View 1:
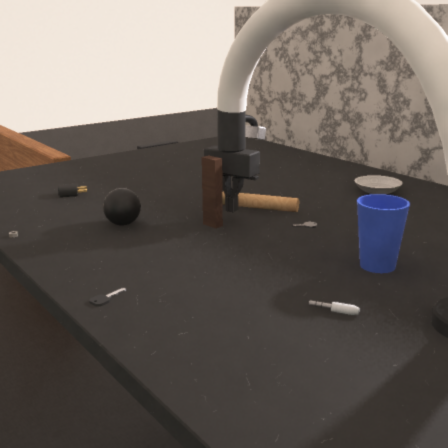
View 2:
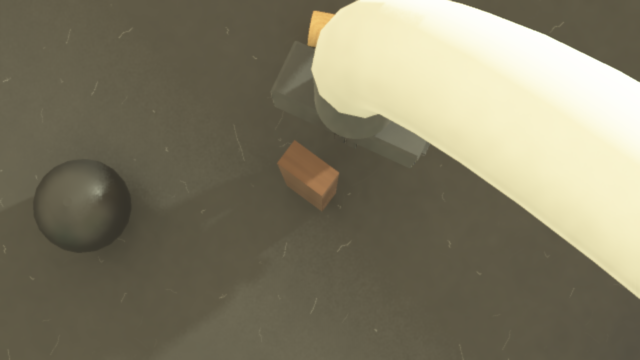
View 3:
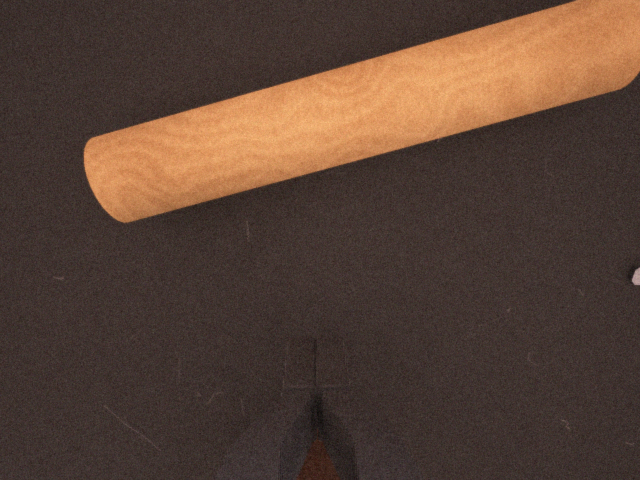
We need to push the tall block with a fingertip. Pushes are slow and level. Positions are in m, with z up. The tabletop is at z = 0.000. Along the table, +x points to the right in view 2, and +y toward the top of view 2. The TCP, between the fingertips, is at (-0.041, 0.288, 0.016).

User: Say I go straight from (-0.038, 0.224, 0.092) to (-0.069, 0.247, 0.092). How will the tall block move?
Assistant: It starts to tip over.
